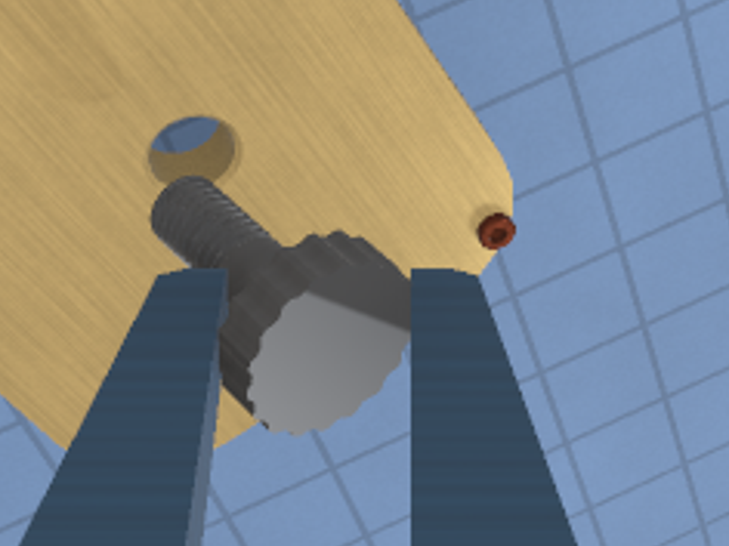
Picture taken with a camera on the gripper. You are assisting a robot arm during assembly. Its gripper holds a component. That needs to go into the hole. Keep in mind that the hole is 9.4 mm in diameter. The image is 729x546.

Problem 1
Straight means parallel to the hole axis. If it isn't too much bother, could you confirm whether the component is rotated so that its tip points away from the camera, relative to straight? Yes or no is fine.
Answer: No
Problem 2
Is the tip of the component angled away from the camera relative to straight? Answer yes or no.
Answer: no
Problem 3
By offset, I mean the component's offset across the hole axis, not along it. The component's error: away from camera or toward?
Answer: Toward the camera.
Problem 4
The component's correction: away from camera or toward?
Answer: Away from the camera.
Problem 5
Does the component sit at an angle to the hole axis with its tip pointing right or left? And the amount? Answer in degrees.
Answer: left, 19°
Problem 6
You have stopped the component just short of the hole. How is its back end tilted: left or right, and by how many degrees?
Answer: Right, 19°
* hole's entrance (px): (193, 157)
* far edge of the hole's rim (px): (205, 189)
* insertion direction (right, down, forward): [-0.31, -0.56, 0.77]
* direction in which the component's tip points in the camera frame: [-0.61, -0.47, 0.64]
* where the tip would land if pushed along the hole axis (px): (165, 159)
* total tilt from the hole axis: 20°
